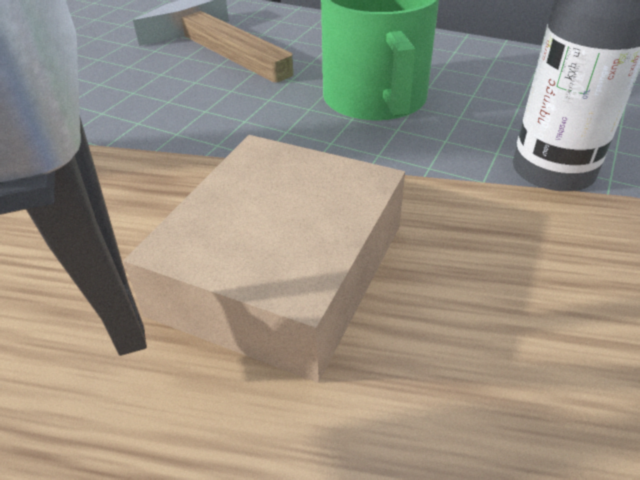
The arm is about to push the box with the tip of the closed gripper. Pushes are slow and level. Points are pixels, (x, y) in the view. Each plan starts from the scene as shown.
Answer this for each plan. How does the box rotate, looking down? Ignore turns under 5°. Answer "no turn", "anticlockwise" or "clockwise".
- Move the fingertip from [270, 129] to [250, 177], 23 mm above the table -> anticlockwise
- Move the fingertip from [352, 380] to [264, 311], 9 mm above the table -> clockwise
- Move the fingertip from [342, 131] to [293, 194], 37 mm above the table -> no turn
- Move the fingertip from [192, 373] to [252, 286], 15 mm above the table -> no turn
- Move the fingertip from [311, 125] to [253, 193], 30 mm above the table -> anticlockwise
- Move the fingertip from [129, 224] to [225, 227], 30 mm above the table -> no turn
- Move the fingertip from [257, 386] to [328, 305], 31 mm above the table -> anticlockwise
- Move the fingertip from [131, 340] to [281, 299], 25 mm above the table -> anticlockwise
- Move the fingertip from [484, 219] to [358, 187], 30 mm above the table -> anticlockwise
